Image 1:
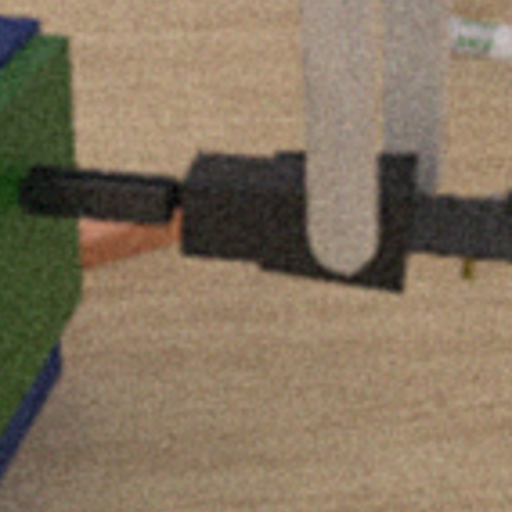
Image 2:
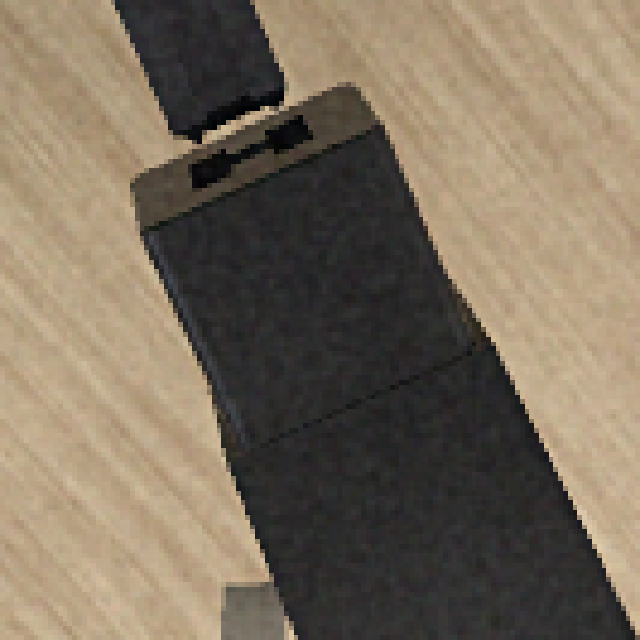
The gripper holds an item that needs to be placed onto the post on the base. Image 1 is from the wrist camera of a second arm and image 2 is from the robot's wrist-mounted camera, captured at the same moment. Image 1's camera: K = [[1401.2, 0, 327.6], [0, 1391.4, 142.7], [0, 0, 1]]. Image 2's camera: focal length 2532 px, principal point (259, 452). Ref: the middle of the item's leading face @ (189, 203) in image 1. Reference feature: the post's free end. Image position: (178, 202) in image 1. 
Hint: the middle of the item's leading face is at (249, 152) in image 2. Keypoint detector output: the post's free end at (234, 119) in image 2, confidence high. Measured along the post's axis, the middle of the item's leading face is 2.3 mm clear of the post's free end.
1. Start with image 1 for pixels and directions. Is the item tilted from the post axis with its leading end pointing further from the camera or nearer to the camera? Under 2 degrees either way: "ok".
ok

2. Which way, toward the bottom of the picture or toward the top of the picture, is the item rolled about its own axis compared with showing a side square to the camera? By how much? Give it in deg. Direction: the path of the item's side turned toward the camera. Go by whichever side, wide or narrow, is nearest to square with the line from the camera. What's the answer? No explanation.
Down, 27 degrees

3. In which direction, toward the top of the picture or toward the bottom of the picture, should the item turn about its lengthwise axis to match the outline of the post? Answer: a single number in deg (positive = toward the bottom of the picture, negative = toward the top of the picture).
0
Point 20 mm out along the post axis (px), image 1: (278, 210)
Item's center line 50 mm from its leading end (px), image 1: (445, 225)
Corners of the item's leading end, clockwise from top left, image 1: (198, 148), (199, 220), (180, 259), (179, 183)
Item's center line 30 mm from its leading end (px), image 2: (428, 556)
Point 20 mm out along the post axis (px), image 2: (355, 397)
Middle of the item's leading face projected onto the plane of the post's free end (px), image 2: (235, 119)
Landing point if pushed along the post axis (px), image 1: (178, 202)

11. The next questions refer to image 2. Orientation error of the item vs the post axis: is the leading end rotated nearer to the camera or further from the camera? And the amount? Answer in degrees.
0 degrees
